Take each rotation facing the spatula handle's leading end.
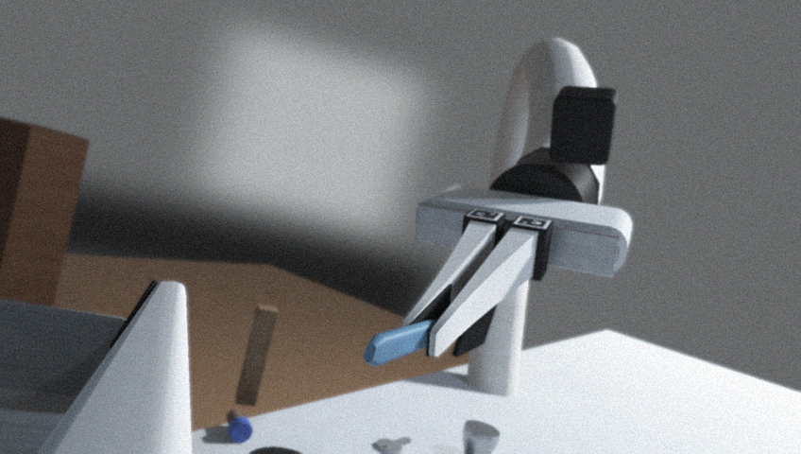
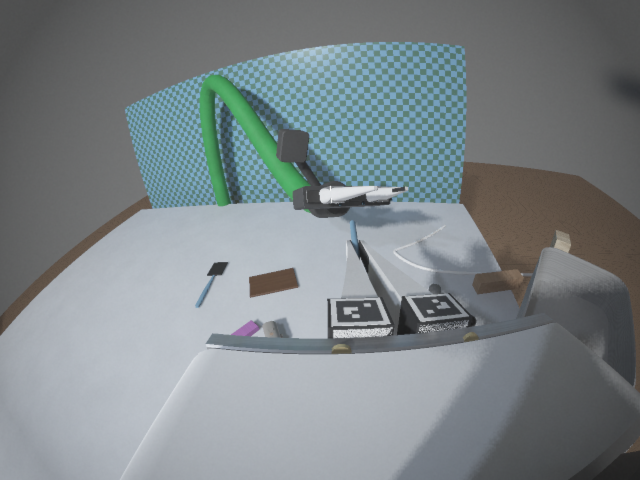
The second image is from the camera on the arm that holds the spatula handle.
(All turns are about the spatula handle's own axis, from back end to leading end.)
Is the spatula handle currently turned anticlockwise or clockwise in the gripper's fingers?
Clockwise
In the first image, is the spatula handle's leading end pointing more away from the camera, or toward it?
Toward
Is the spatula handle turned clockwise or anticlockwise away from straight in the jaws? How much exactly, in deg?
Clockwise, 9°
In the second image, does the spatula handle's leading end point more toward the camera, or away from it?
Away
